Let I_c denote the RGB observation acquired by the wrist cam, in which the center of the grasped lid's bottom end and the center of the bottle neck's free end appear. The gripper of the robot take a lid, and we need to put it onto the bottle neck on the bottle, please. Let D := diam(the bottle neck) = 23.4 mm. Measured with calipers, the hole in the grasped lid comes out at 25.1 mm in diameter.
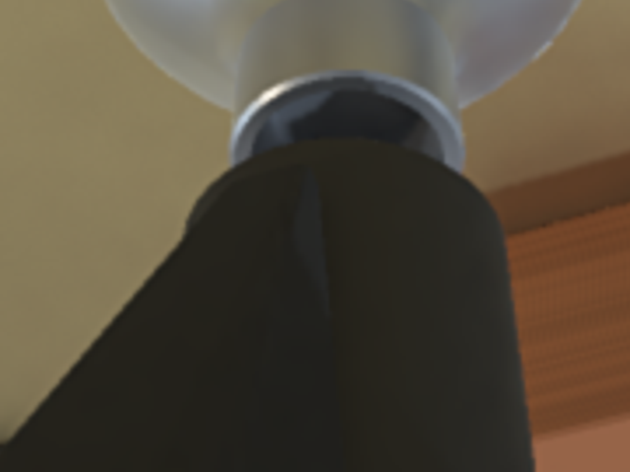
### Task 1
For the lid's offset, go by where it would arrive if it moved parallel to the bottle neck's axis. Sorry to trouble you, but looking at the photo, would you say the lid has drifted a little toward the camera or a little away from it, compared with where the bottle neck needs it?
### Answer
toward
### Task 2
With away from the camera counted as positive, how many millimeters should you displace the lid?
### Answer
0.8 mm
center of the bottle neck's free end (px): (347, 161)
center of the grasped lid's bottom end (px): (343, 253)
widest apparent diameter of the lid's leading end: 324 px
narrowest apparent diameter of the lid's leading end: 223 px
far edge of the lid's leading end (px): (345, 359)
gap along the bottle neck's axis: 10.7 mm
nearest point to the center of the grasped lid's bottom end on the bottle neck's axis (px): (348, 259)
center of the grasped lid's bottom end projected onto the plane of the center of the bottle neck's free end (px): (342, 155)
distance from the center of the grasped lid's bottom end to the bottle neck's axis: 0.9 mm
